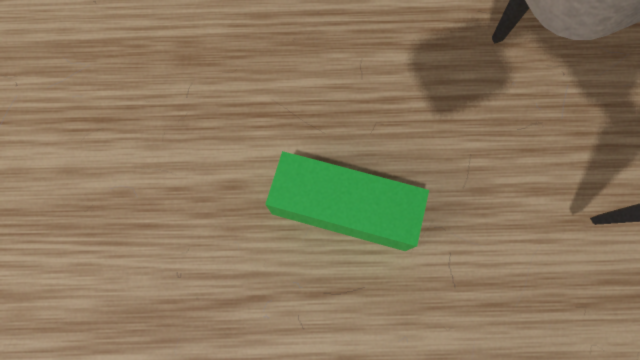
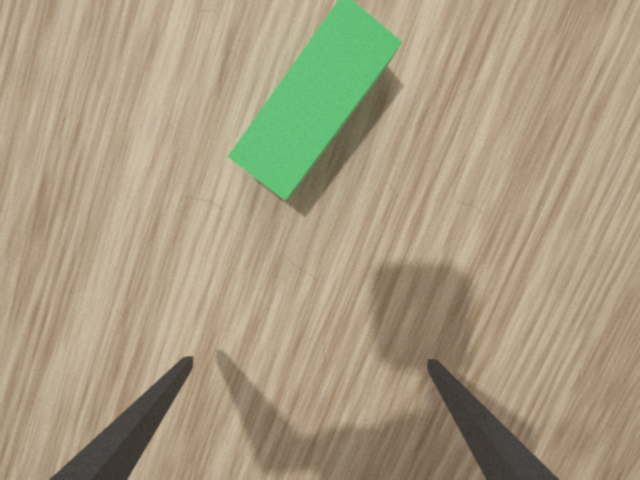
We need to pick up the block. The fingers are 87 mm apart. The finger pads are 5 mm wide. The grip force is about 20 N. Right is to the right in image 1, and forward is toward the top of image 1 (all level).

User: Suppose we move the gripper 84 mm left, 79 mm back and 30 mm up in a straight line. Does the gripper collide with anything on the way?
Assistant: No
